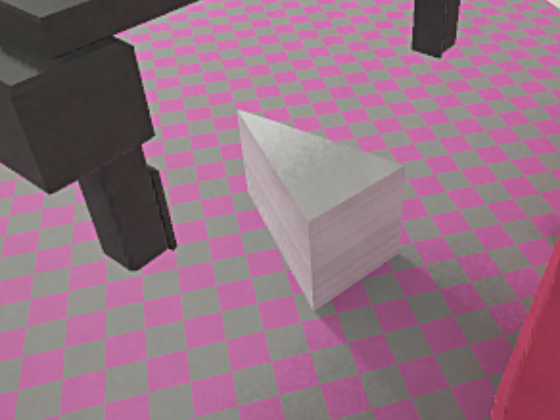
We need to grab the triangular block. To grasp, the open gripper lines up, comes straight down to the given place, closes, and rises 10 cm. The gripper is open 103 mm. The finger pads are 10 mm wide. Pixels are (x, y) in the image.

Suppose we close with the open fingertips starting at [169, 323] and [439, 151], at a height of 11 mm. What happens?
It's held firmly, and lifts cleanly.
